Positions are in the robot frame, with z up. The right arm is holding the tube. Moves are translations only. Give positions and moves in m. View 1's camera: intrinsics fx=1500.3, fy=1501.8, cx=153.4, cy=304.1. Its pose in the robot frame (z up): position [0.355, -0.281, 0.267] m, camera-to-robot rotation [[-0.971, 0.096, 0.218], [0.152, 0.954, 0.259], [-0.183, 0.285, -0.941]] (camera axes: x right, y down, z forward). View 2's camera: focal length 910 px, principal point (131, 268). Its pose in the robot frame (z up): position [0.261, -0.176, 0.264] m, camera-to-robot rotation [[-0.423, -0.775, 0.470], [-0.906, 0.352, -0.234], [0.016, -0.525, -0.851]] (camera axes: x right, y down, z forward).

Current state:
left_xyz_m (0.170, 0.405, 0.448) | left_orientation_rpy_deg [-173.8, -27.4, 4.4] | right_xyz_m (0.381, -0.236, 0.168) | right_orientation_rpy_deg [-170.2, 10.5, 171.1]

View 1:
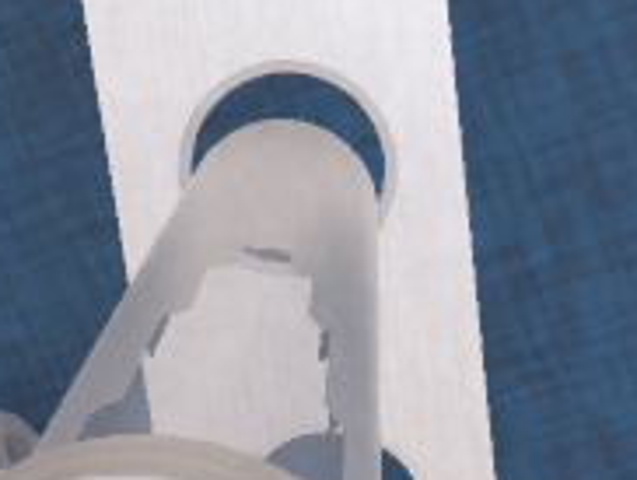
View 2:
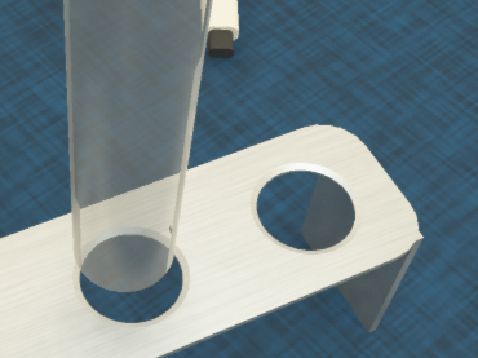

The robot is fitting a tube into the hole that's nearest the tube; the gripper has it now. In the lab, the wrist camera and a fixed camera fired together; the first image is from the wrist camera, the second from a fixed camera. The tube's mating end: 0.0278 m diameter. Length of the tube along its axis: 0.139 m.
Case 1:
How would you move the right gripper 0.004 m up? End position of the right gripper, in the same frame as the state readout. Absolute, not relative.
(0.381, -0.236, 0.172)
